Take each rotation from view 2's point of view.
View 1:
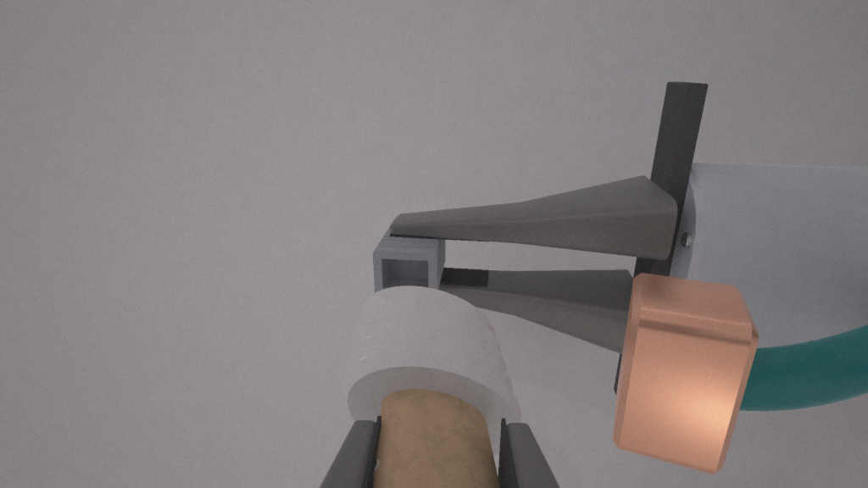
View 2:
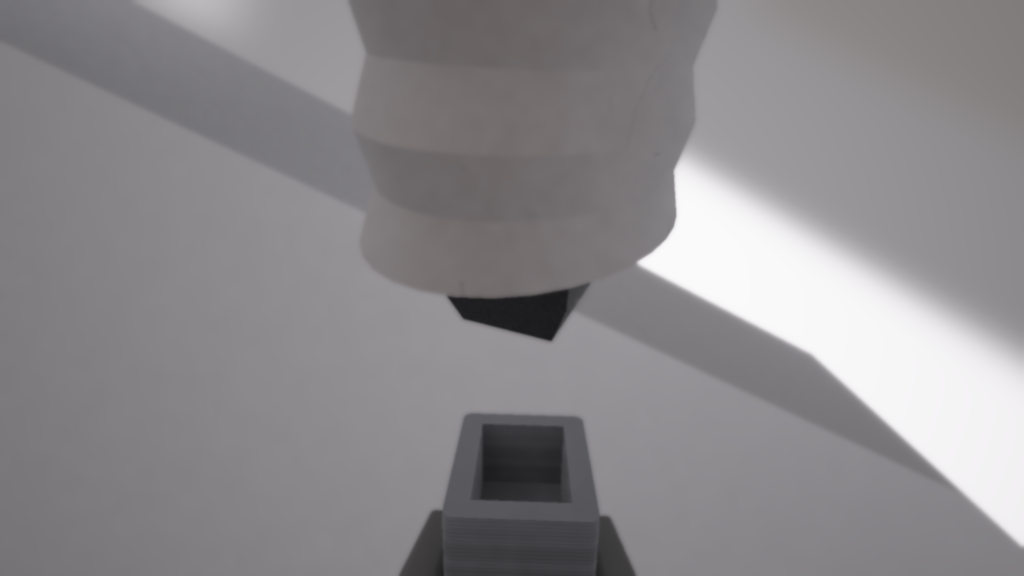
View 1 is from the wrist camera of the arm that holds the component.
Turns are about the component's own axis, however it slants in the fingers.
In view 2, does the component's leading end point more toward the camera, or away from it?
away
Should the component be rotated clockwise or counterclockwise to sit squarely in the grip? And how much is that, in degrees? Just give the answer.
counterclockwise, 20°
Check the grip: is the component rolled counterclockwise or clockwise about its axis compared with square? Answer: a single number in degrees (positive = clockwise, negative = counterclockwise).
20
